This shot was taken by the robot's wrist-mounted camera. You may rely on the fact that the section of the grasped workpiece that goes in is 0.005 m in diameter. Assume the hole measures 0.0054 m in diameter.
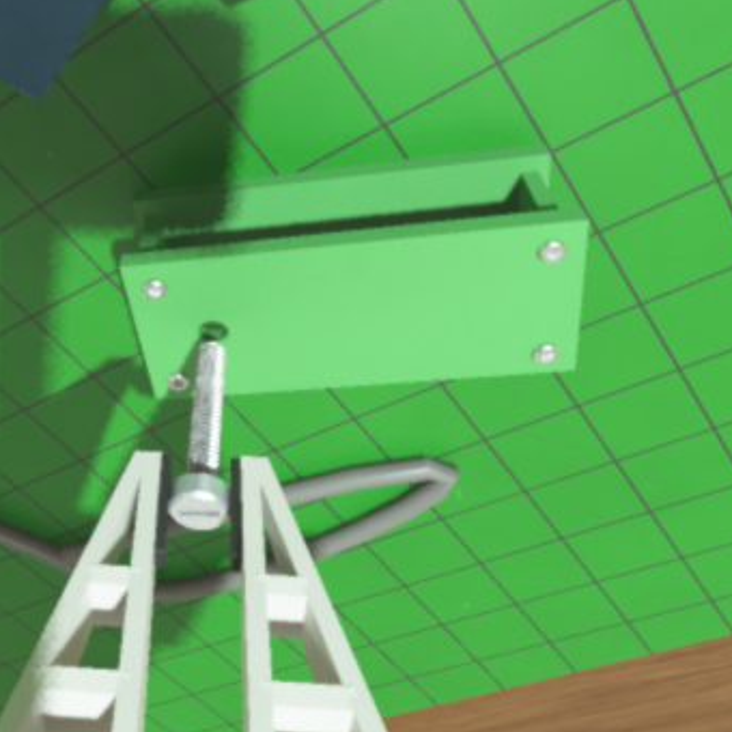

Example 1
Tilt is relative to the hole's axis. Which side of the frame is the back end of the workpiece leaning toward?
Left
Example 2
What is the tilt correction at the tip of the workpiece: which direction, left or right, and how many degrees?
Left, 2°
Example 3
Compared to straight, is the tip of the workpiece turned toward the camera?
Yes
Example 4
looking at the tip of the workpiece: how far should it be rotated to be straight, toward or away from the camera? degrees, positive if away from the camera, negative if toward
+3°
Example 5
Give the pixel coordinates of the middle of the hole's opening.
(212,333)
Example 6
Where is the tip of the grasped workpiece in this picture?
(212,350)
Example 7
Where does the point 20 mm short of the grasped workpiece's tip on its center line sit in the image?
(204,441)
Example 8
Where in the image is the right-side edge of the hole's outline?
(227,334)
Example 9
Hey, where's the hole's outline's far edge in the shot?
(212,344)
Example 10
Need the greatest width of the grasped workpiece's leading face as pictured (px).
26
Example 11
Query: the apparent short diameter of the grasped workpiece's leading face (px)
18
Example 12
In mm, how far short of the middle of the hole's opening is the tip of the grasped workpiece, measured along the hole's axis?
5 mm
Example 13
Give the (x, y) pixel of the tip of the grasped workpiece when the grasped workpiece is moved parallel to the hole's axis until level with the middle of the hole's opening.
(212,333)
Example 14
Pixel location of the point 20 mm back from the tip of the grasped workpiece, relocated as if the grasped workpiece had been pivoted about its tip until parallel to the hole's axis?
(209,438)
